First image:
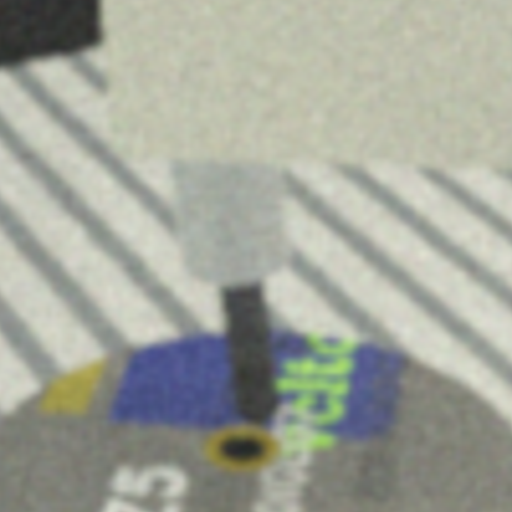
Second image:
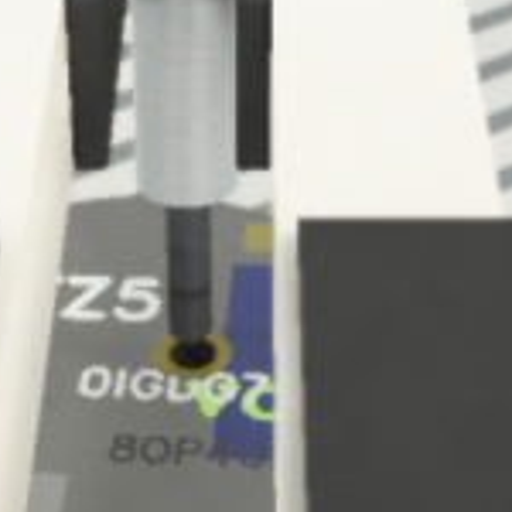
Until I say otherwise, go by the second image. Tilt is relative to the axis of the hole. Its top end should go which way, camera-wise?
Toward the camera.

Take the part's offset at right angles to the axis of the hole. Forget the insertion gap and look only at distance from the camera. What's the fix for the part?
Move it away from the camera.
